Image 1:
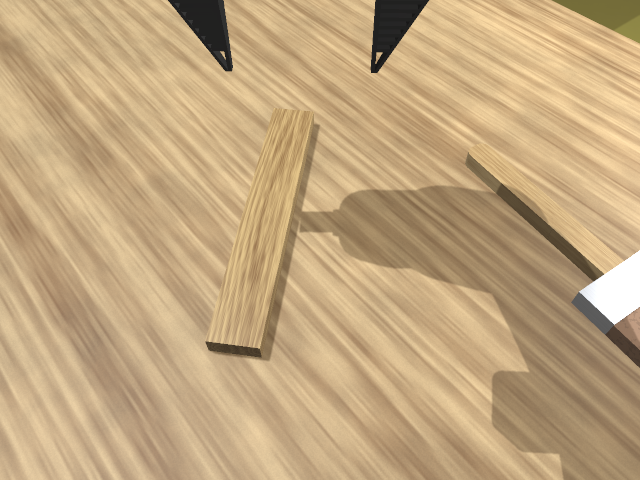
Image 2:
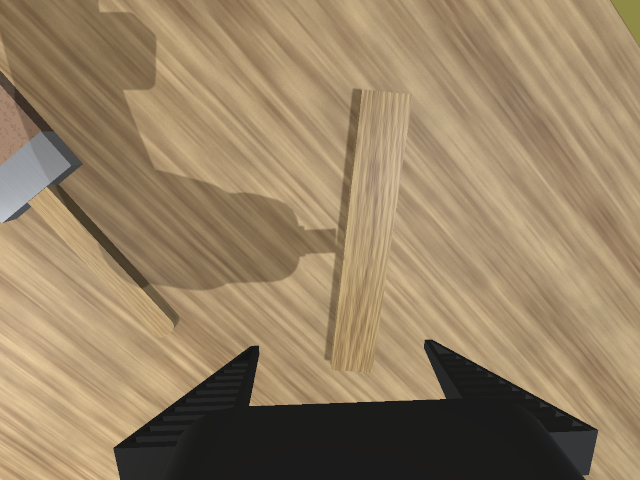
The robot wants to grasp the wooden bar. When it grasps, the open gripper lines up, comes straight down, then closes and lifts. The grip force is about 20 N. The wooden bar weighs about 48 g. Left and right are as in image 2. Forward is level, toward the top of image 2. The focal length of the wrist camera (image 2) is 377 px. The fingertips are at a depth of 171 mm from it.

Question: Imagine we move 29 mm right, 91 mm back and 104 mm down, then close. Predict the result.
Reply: The fingers miss it, and close on air.

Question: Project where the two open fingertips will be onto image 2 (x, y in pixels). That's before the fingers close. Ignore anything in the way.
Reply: [319, 377] and [414, 374]

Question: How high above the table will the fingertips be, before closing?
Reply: 6 mm
